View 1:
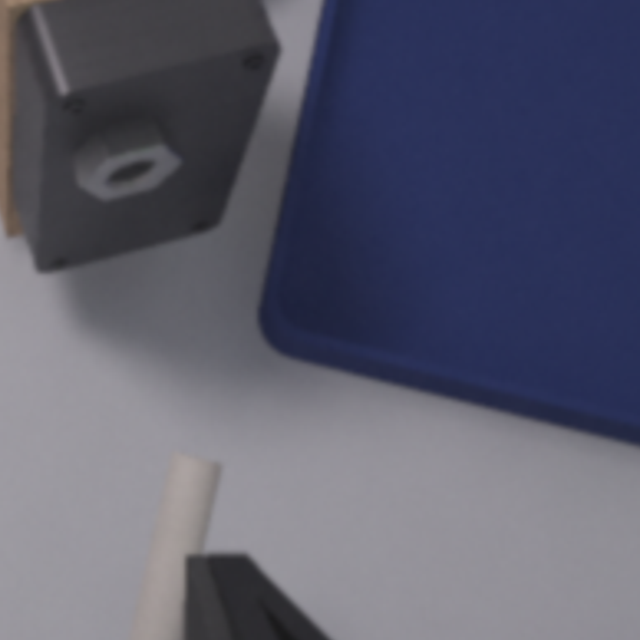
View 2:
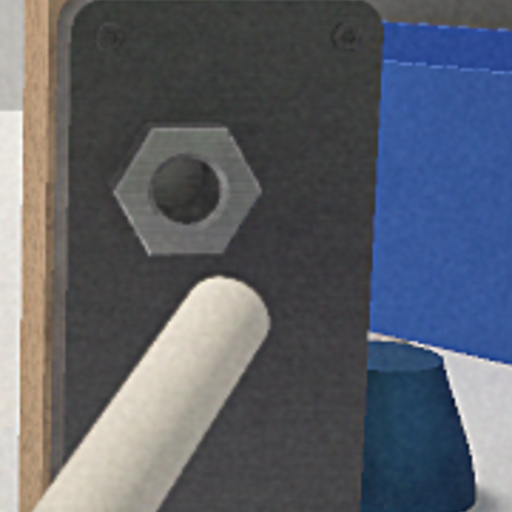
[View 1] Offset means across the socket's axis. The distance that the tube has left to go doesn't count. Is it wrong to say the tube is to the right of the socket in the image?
Yes

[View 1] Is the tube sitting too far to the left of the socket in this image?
Yes

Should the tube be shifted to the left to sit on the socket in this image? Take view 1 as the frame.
No

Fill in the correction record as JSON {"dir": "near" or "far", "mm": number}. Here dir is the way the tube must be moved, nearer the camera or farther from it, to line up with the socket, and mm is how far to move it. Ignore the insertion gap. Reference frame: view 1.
{"dir": "near", "mm": 2.7}

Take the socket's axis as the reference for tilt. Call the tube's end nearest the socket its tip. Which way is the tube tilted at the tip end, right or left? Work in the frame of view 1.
Right

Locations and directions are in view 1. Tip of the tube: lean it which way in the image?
Left

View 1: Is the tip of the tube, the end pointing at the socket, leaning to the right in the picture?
Yes

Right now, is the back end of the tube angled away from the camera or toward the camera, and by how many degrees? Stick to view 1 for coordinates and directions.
Away from the camera, 12 degrees

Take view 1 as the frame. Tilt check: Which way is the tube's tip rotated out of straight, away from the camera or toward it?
The tip is rotated 12° toward the camera.

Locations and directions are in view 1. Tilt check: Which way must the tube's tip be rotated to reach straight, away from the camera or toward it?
The tip must be rotated 12° away from the camera.
